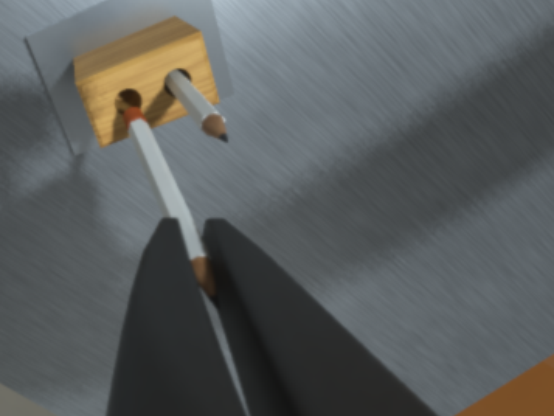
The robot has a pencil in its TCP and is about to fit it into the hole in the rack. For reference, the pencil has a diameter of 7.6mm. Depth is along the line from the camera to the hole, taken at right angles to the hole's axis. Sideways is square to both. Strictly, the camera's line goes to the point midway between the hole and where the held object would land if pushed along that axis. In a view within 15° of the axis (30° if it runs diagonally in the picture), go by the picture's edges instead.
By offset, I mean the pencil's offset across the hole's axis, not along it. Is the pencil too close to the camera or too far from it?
Too far

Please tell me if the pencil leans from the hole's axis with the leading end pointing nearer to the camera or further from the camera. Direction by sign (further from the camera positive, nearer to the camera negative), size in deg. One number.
-15.3

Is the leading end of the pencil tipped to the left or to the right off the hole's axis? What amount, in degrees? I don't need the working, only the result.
1.1° left
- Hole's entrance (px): (128, 102)
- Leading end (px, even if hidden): (132, 114)
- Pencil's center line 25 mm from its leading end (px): (147, 150)
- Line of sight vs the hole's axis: 15.6°
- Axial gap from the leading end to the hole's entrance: 9 mm
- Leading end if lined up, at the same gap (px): (130, 108)
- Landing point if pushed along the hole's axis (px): (129, 108)
